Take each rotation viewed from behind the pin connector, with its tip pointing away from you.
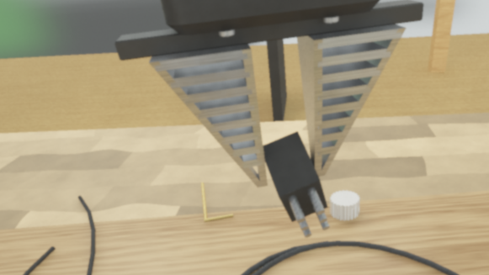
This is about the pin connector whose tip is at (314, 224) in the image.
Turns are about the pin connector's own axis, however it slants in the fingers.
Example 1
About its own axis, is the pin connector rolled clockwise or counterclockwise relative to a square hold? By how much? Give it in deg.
13 degrees clockwise
